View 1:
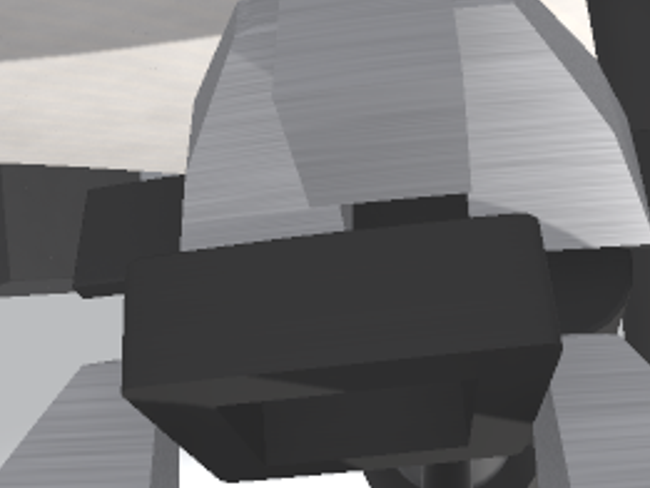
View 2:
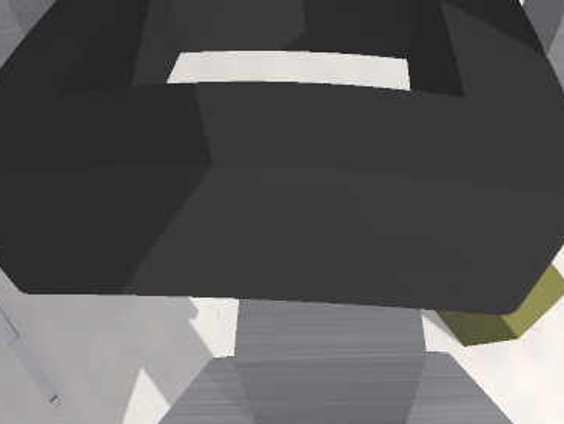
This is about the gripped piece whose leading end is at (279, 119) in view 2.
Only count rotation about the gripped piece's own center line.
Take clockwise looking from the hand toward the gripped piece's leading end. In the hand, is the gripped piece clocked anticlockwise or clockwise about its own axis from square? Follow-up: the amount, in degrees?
5° anticlockwise

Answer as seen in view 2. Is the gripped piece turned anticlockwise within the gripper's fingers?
yes

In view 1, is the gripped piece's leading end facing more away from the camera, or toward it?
away

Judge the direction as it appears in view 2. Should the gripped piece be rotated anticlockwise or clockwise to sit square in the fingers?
clockwise
